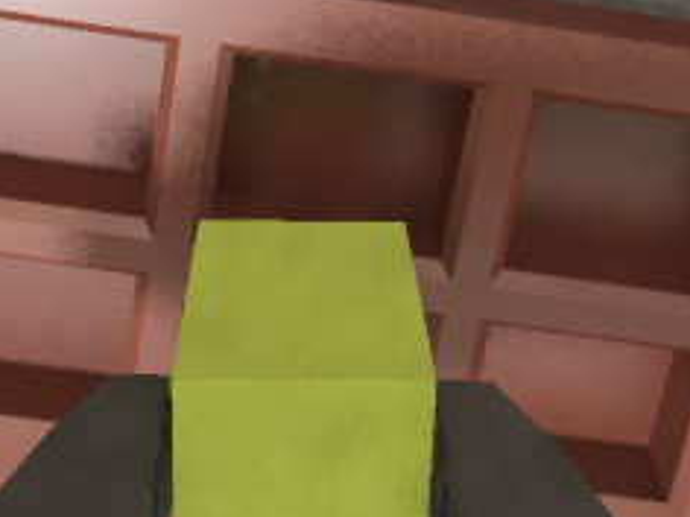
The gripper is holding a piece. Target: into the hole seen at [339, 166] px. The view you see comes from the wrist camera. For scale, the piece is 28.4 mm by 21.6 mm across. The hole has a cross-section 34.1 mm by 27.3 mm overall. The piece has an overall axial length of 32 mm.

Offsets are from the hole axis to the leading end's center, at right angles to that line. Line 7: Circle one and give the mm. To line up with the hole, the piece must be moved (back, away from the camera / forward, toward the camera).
Forward, toward the camera, 17.0 mm
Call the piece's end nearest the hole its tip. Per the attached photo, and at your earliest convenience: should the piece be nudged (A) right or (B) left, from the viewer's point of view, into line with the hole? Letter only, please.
A
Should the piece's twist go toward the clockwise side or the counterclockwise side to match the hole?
clockwise
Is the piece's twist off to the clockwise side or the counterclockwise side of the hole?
counterclockwise
